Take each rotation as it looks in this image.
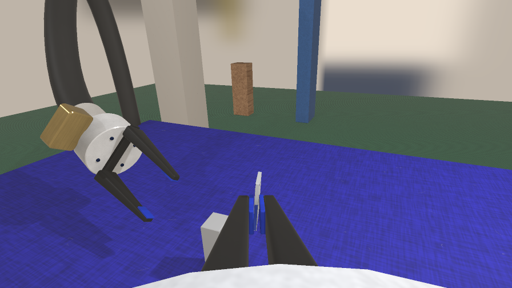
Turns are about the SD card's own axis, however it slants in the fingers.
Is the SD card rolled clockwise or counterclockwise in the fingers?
Clockwise
